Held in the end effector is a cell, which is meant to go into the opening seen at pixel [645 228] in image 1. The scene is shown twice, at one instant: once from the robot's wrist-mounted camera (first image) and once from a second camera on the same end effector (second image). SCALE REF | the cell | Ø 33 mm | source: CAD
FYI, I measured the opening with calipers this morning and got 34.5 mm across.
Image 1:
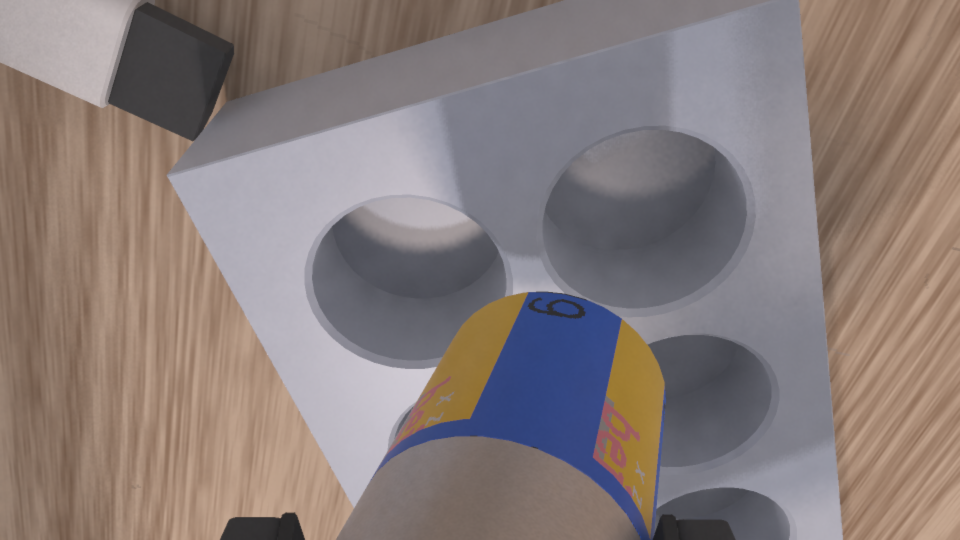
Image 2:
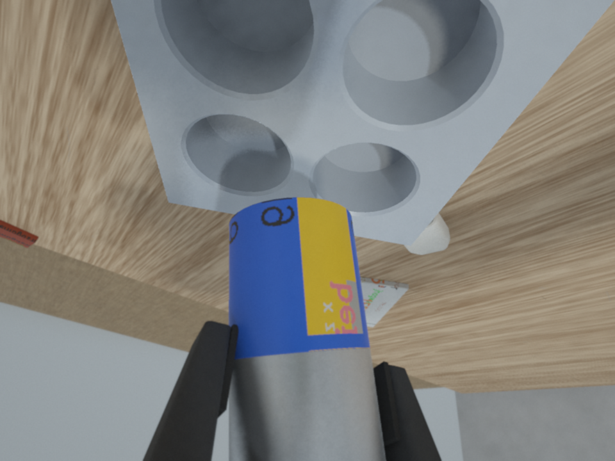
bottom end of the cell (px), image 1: [552, 389]
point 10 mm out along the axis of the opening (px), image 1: [656, 259]
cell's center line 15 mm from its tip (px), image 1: [531, 453]
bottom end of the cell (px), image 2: [290, 224]
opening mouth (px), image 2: [238, 160]
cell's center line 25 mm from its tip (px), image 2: [297, 317]
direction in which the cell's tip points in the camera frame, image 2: [-0.08, -0.93, 0.36]
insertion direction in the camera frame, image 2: [0.10, -0.83, 0.55]
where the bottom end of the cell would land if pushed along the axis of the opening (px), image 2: [301, 155]
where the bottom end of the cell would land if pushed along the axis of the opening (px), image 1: [541, 291]
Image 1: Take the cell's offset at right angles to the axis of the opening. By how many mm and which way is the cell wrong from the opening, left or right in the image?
20 mm left
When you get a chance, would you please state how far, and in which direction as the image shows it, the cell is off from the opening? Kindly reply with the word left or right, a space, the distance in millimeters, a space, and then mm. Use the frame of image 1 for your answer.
left 20 mm
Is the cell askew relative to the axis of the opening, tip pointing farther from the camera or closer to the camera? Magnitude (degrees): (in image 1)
10 deg farther
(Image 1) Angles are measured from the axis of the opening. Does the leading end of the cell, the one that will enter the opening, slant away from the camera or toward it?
away
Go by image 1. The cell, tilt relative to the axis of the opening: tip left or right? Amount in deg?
13 deg right
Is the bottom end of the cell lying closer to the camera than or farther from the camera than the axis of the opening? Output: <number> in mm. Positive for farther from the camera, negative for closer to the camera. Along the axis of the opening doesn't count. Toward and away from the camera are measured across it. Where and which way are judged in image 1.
8
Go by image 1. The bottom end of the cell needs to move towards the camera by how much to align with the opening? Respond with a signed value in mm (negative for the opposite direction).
8
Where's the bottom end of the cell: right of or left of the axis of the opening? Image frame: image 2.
right
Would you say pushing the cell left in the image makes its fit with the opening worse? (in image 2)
No
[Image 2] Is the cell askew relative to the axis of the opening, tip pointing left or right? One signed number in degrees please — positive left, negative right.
13
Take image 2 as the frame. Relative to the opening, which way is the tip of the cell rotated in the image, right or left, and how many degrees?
Left, 13 degrees
